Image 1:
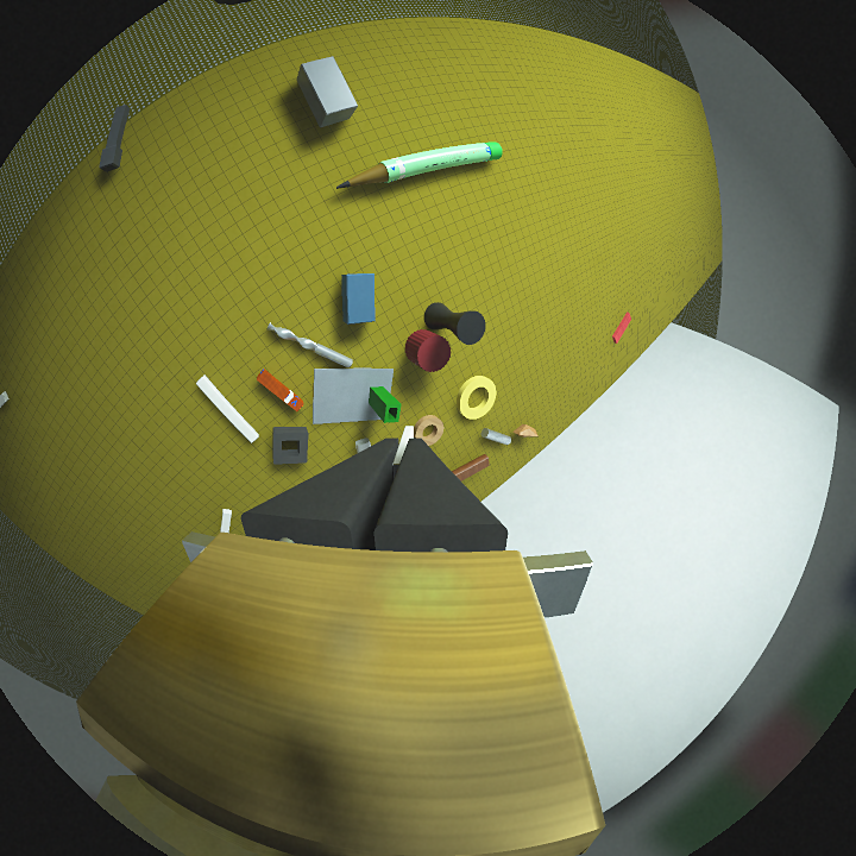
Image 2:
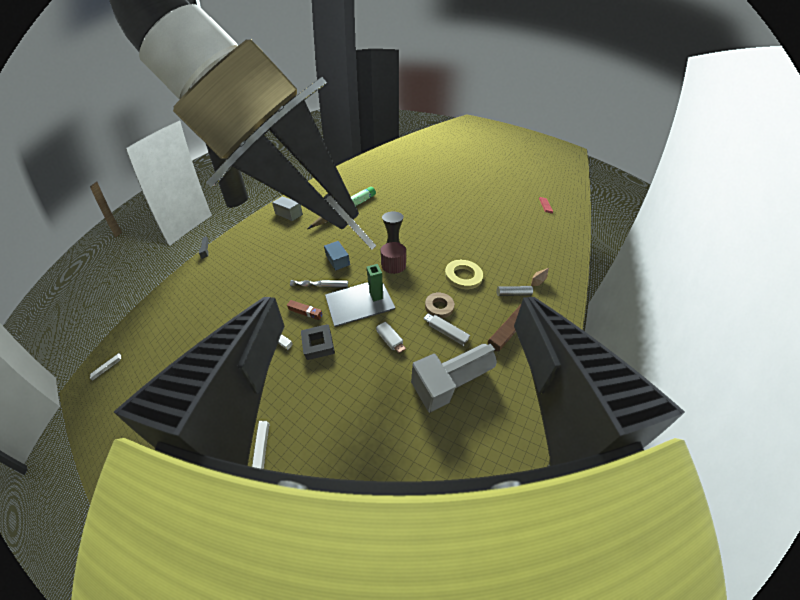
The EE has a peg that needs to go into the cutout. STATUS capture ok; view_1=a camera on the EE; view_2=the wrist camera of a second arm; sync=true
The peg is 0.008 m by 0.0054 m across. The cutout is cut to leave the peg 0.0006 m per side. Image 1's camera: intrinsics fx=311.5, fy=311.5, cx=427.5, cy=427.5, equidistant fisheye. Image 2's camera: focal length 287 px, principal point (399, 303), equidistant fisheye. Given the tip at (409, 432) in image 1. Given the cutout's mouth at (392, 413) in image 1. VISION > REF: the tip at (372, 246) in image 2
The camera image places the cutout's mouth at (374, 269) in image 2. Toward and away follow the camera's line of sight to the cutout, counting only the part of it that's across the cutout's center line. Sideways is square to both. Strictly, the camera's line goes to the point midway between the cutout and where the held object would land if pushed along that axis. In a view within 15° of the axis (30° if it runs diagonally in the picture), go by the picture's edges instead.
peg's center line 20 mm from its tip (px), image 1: (406, 442)
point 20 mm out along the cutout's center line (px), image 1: (404, 426)
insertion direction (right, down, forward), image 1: [-0.47, -0.45, 0.76]
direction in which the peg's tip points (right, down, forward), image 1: [0.02, -0.27, 0.96]
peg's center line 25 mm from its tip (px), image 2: (355, 227)
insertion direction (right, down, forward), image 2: [0.00, 0.67, 0.75]
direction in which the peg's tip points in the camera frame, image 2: [0.53, 0.54, 0.66]
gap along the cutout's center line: 0.027 m
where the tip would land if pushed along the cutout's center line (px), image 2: (374, 269)
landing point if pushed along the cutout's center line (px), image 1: (392, 414)
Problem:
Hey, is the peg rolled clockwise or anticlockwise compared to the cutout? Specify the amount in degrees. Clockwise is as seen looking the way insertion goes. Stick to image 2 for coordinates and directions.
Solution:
Unclear from this view: probably between 17.0 degrees clockwise and 11.0 degrees anticlockwise. A closer look or another angle would help.
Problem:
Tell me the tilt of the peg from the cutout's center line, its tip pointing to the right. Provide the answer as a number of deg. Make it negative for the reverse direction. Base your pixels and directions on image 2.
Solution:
32.2
